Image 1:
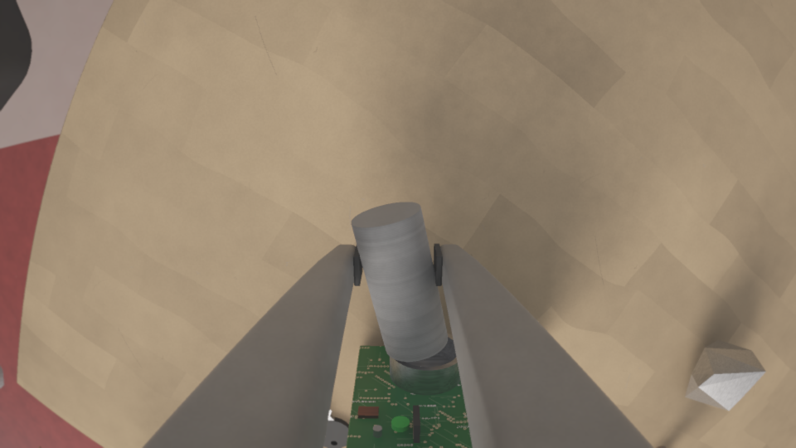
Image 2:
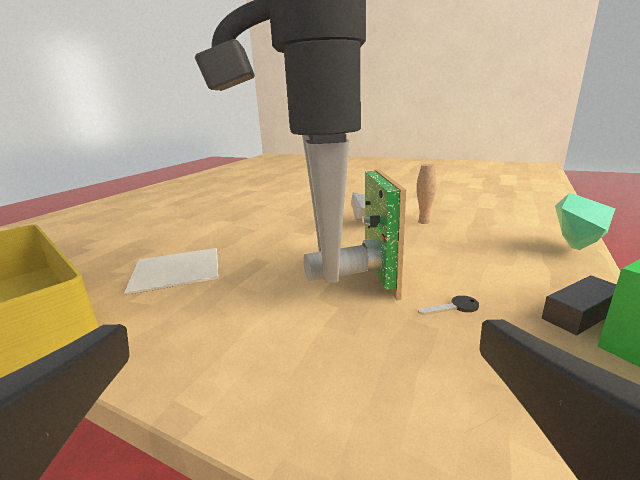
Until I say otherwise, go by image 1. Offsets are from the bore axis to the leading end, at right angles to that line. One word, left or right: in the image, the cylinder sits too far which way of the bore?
left
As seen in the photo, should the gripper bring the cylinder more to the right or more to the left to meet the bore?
It should bring it more to the right.
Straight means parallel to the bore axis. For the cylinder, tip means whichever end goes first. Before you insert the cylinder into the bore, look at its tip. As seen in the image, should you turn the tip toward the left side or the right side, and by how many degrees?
The left side, 12 degrees
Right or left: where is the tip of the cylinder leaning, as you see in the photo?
right
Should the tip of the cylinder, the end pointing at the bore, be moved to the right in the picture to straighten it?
No
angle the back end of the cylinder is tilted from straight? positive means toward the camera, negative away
+2°
